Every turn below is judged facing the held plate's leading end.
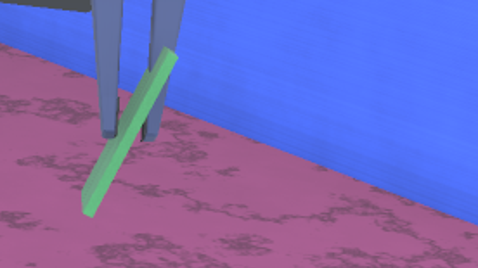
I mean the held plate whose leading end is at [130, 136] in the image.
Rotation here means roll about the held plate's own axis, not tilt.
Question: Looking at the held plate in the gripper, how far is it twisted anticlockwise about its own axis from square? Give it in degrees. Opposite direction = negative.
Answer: -23.8
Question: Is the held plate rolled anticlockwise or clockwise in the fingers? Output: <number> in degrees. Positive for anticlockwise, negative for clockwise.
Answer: -23.8
